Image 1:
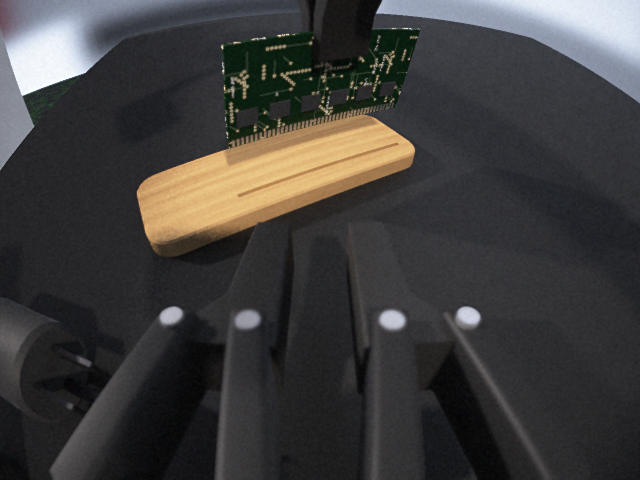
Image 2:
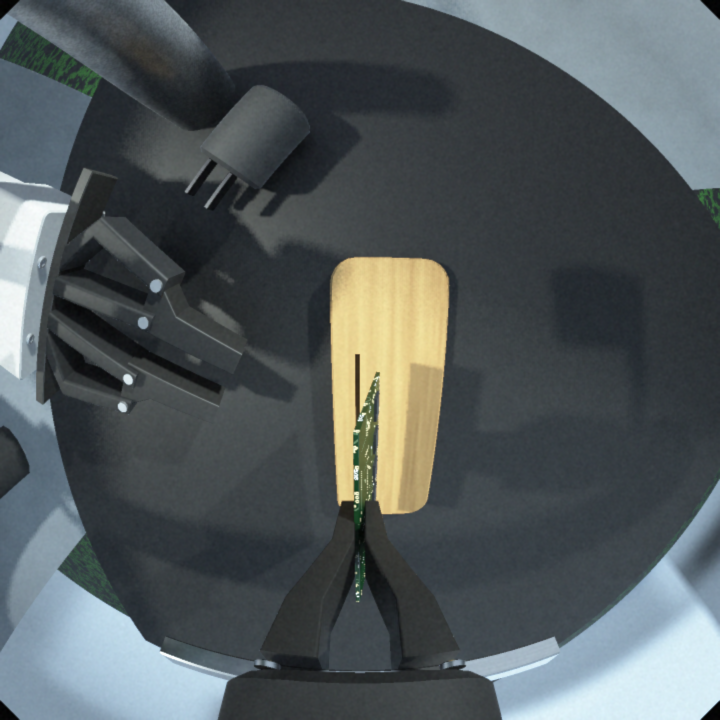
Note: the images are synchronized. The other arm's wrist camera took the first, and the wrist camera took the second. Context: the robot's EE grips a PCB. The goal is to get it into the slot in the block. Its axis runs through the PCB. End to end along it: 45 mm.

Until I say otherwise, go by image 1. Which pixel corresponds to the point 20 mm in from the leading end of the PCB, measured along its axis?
(328, 85)
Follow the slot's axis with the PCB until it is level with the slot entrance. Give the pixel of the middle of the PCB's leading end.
(320, 156)
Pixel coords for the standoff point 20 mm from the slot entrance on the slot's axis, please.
(329, 127)
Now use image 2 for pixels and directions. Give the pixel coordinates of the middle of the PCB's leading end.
(375, 465)
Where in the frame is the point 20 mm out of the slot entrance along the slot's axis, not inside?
(357, 465)
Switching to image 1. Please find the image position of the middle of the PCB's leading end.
(321, 122)
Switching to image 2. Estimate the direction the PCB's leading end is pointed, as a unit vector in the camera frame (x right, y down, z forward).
[0.18, -0.30, 0.94]
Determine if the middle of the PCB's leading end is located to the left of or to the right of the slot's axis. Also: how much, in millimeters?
8 mm right
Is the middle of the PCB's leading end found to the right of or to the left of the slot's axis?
Right
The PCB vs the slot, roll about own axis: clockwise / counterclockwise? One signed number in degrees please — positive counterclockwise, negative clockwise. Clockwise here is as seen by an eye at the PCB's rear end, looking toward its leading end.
0
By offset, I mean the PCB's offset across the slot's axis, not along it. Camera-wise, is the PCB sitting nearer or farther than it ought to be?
farther
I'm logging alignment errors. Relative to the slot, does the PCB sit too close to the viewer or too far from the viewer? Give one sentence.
It sits too far from the viewer.
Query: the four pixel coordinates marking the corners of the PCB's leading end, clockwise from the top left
(376, 376), (380, 377), (375, 526), (372, 526)
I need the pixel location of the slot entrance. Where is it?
(357, 441)
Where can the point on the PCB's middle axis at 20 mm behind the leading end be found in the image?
(368, 494)
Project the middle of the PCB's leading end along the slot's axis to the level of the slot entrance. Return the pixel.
(374, 443)
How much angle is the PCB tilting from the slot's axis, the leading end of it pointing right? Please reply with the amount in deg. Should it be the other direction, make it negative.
10
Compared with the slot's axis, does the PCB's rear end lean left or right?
Left
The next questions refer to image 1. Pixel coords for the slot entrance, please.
(327, 165)
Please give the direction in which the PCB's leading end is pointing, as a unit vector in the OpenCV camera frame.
[-0.13, 0.56, 0.82]
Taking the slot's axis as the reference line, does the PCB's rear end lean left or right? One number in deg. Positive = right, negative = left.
6
